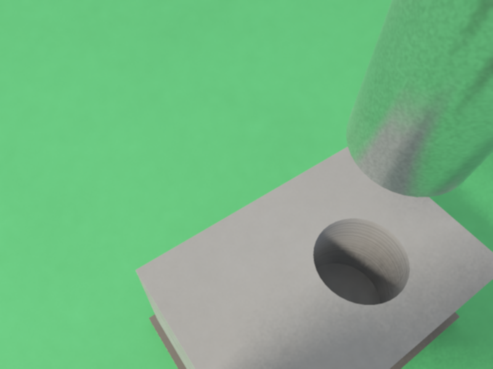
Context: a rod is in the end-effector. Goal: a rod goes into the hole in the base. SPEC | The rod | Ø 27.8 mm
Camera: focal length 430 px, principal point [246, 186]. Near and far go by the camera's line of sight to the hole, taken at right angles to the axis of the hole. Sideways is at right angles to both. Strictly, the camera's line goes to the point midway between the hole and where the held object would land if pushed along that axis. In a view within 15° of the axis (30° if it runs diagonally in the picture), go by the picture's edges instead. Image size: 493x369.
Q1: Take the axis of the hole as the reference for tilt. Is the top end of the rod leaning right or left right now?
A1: Right

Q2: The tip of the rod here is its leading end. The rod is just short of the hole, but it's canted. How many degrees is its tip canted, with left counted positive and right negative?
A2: +4°

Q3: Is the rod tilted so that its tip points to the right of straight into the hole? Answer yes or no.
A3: no

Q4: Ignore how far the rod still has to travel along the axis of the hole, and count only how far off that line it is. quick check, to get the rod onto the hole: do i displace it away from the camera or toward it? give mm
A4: toward the camera, 5.8 mm

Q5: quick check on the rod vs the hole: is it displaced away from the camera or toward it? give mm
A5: away from the camera, 5.8 mm

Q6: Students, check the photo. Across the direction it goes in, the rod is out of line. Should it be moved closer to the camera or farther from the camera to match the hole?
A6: Closer

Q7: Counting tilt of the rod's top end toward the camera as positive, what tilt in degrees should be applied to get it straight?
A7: -9°

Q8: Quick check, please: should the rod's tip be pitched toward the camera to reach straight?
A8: Yes

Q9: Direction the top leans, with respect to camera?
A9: Toward the camera.
